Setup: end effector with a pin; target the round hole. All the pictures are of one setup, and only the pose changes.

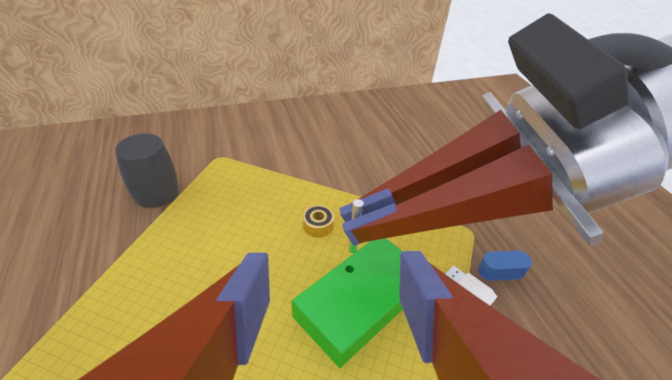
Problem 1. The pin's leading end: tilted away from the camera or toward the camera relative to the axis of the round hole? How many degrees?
0°
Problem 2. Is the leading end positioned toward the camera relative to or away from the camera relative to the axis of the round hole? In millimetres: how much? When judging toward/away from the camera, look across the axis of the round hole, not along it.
0.0 mm
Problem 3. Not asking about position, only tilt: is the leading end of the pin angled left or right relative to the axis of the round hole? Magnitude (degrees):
0°
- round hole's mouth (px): (349, 269)
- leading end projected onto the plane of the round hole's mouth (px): (349, 269)
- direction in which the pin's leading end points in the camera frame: [-0.05, 0.71, 0.70]
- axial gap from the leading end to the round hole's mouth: 22.4 mm

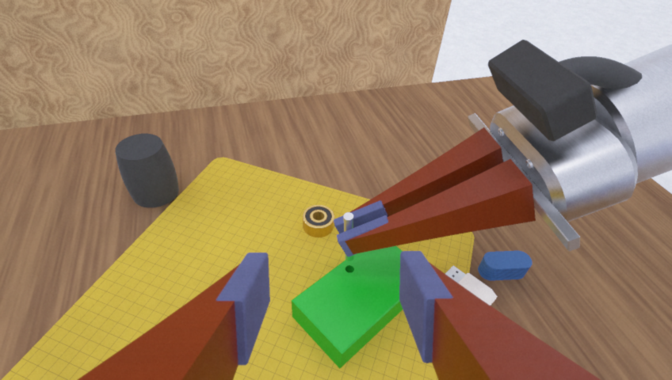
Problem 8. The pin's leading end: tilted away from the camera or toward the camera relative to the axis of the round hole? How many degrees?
away, 3°
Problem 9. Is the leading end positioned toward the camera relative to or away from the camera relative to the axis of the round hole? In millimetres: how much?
away, 3.0 mm
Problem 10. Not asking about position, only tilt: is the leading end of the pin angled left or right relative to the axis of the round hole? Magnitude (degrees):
right, 5°
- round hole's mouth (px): (349, 269)
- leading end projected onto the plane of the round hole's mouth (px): (348, 265)
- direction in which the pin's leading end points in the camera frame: [0.04, 0.68, 0.73]
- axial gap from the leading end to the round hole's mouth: 9.4 mm

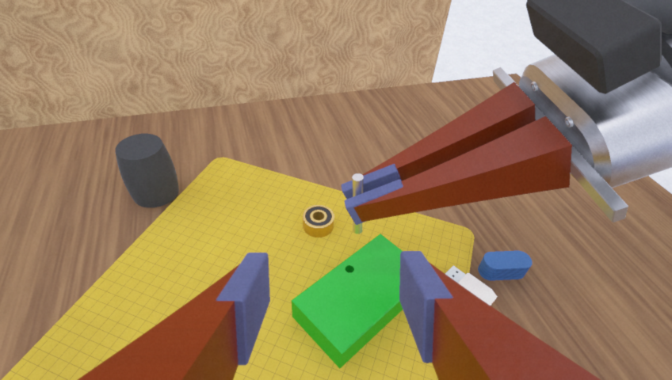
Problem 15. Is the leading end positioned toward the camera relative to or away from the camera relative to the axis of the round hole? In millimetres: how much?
toward, 0.3 mm
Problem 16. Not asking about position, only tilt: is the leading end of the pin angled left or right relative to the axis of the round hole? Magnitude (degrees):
right, 5°
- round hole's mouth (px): (349, 269)
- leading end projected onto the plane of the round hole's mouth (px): (352, 269)
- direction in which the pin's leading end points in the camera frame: [0.03, 0.72, 0.70]
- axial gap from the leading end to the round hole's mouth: 43.3 mm
